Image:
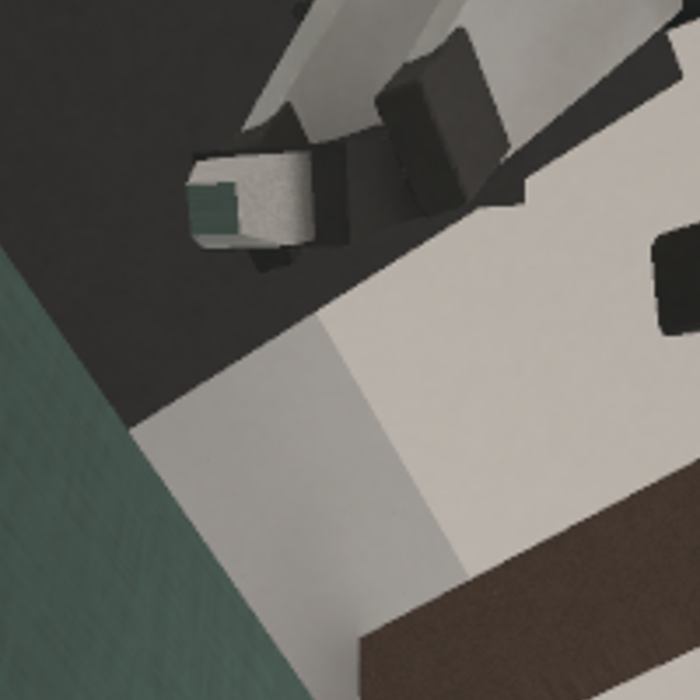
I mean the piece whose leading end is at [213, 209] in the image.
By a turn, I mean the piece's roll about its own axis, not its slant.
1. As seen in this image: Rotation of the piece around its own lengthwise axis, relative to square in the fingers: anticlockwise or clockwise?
clockwise
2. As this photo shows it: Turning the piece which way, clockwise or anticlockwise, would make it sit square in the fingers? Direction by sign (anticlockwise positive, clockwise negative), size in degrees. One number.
12
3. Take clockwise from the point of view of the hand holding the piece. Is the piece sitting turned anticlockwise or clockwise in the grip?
anticlockwise
